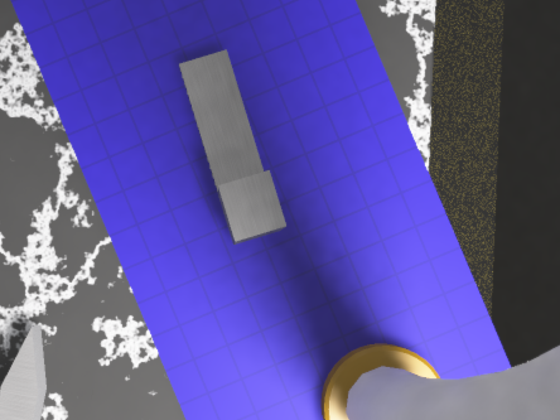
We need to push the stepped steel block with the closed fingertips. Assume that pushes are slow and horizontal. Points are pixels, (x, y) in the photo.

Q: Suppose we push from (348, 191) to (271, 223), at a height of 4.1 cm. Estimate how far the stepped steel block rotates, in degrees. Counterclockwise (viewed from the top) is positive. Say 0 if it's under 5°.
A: -13
